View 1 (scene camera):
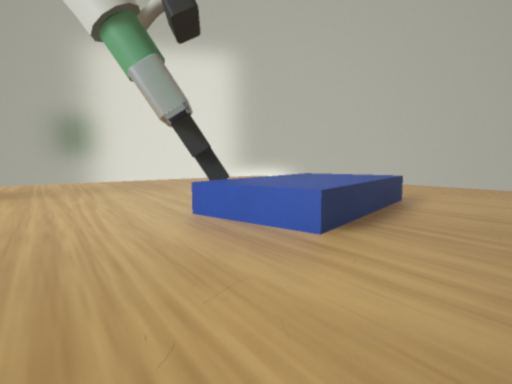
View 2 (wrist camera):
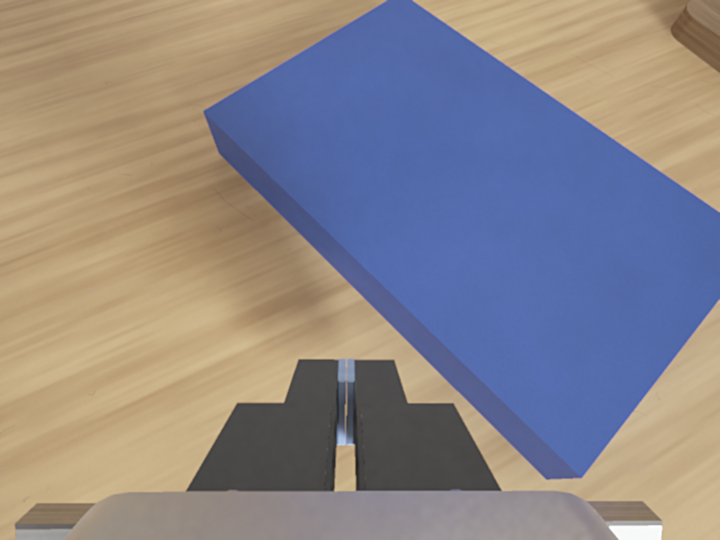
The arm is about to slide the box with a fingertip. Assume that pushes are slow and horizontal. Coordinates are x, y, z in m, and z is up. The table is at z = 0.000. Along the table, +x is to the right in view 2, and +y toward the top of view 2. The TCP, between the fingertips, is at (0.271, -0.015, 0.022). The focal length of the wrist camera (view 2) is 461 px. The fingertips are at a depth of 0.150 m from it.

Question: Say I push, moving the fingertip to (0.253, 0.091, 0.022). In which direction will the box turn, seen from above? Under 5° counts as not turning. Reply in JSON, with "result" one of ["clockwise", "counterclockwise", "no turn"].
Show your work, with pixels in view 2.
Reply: The push goes from (346, 387) to (308, 131).
In view 2, it goes mostly up.
The center of mass is at (460, 192). Projected to the push's height, it's at (465, 179).
The push's line passes left of the center of mass.
Pushing up, left of the center of mass, turns it clockwise.
Answer: {"result": "clockwise"}
